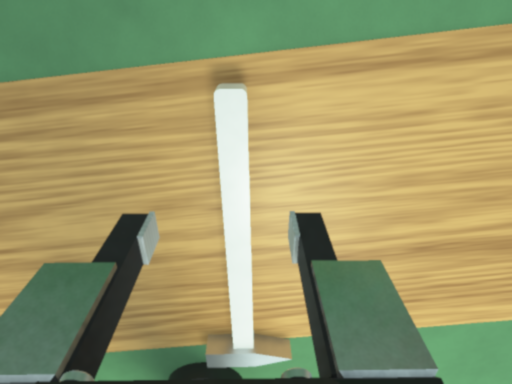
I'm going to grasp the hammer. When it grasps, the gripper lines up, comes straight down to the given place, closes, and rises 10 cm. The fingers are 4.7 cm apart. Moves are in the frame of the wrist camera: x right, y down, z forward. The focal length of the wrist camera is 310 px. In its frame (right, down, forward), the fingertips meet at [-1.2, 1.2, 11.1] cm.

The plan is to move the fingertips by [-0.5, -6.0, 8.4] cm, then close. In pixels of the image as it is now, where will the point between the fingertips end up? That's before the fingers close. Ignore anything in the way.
[228, 115]

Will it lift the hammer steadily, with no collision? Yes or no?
No
